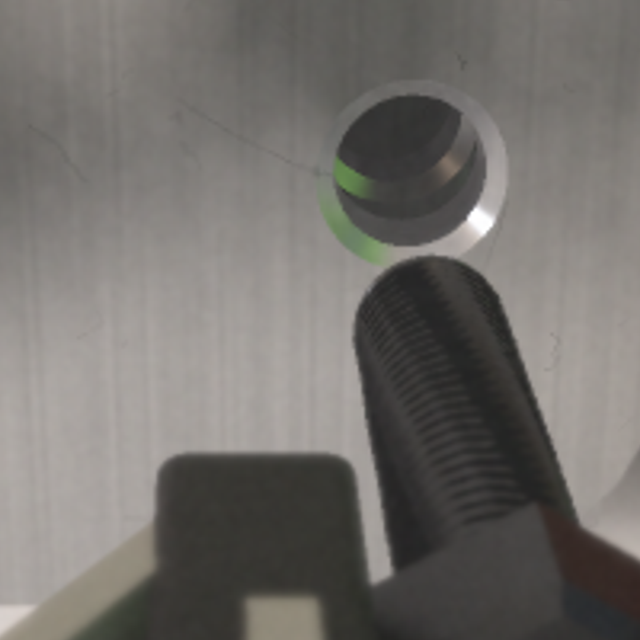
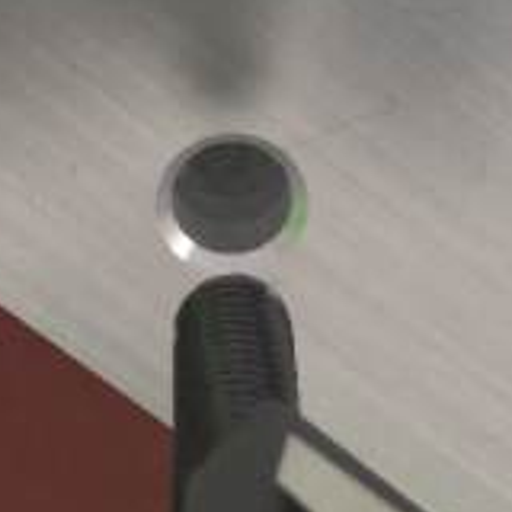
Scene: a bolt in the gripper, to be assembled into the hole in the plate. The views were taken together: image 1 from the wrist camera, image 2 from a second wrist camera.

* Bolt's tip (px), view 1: (427,325)
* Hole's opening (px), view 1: (411,176)
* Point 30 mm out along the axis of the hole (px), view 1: (458,335)
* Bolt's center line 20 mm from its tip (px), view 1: (465,470)
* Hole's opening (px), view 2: (232,204)
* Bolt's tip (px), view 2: (232,325)
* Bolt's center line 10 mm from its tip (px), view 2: (235,396)
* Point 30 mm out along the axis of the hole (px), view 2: (240,387)
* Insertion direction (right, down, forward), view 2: [-0.03, -0.30, 0.95]
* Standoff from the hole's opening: 24.4 mm
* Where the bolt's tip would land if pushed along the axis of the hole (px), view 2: (226,184)
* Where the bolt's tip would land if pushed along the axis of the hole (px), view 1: (394,199)

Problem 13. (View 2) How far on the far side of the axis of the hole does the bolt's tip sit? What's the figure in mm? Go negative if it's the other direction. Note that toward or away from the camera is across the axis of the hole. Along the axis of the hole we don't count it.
-1.7

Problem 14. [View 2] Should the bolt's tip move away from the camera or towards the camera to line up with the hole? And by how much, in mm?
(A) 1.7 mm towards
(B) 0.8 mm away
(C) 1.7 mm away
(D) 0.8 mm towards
C

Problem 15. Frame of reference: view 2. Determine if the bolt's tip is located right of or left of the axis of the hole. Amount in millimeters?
0.3 mm left

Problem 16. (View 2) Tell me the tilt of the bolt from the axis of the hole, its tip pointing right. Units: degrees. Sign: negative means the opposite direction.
0

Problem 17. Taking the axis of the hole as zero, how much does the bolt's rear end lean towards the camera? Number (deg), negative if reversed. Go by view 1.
0

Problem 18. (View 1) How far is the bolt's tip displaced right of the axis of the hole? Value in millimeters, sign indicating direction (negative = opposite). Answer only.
-1.4
